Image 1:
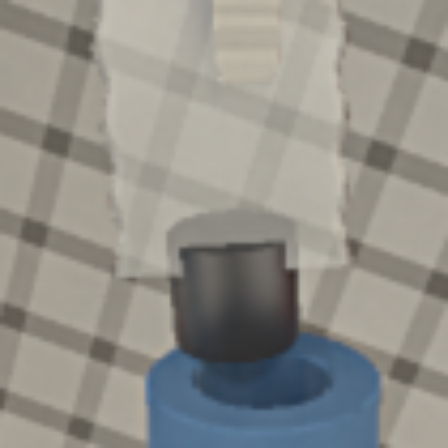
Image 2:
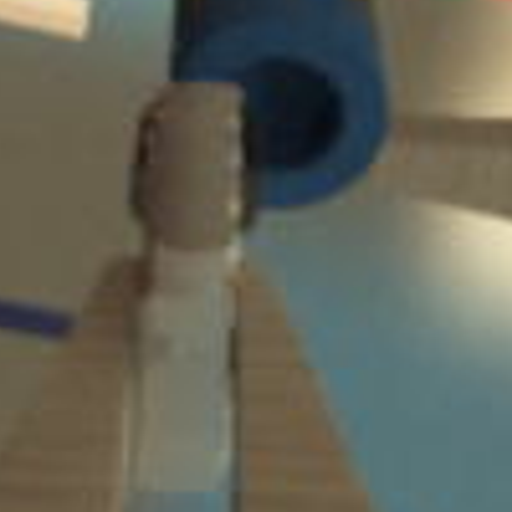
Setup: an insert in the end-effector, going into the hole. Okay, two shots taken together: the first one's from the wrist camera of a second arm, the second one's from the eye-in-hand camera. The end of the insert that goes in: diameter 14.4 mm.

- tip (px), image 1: (237, 338)
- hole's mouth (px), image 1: (263, 375)
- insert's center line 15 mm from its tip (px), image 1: (230, 211)
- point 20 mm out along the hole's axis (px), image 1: (262, 198)
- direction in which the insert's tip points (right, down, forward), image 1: [0.04, 0.88, 0.48]
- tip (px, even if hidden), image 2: (198, 136)
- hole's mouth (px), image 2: (277, 117)
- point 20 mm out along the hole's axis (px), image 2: (282, 211)
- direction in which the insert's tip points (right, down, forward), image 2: [0.03, -0.57, 0.82]
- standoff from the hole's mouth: 0.4 mm
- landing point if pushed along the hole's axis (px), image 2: (198, 134)
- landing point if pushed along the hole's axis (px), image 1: (237, 342)
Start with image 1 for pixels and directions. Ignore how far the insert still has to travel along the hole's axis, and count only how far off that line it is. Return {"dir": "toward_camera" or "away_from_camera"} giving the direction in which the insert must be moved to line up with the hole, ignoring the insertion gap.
{"dir": "toward_camera"}
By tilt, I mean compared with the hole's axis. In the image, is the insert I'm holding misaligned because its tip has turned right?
Yes
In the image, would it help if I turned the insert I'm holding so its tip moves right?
No
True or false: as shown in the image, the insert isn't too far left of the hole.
False
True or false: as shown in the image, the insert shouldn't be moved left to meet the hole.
True
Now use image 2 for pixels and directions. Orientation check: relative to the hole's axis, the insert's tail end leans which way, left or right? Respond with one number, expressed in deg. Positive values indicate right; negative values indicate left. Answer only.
-1
